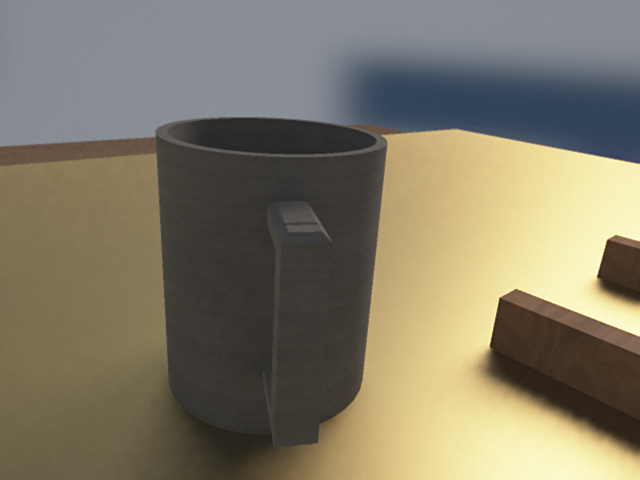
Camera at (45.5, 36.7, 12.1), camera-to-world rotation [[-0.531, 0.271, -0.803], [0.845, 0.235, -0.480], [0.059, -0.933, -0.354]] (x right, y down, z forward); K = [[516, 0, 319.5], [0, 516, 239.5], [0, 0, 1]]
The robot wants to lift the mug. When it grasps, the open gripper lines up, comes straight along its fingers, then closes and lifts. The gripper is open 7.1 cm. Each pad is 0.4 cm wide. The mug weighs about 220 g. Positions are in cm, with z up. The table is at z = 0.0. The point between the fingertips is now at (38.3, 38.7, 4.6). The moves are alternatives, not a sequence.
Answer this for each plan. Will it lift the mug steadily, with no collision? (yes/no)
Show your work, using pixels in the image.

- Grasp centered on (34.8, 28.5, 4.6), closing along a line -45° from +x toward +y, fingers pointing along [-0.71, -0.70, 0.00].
Open fingertips: (136, 323) and (379, 309)
Their height above the table: 4.6 cm
Way in: clear.
The fingers overlap it by 2.5 cm from their tips.
Width at the pads: 0.9 cm
Once gripped, the pads press on it head-on.
Weight: about 220 g
Center of mass: (272, 282)
The pads can hold that.
Answer: yes

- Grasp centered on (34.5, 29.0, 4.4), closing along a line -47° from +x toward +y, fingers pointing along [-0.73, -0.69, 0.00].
Open fingertips: (156, 328) and (396, 317)
Their height above the table: 4.4 cm
Way in: clear.
The fingers overlap it by 2.4 cm from their tips.
Width at the pads: 0.8 cm
Once gripped, the pads press on it head-on.
Weight: about 220 g
Center of mass: (272, 282)
The pads can hold that.
Answer: yes

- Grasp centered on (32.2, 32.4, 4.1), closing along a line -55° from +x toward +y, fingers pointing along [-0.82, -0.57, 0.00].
Open fingertips: (301, 334) and (533, 340)
Their height above the table: 4.1 cm
Way in: a finger hits the mug at (282, 374).
Answer: no

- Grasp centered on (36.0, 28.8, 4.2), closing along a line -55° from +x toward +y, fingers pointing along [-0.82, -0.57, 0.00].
Open fingertips: (112, 344) and (373, 350)
Their height above the table: 4.2 cm
Way in: clear.
The fingers overlap it by 1.3 cm from their tips.
Width at the pads: 1.1 cm
Once gripped, the pads press on it head-on.
Weight: about 220 g
Center of mass: (272, 282)
The pads can hold that.
Answer: yes

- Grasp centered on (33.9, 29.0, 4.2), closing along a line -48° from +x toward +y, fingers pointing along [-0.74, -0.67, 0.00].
Open fingertips: (176, 322) and (407, 315)
Their height above the table: 4.2 cm
Way in: clear.
The fingers overlap it by 2.9 cm from their tips.
Width at the pads: 0.8 cm
Once gripped, the pads press on it head-on.
Weight: about 220 g
Center of mass: (272, 282)
The pads can hold that.
Answer: yes
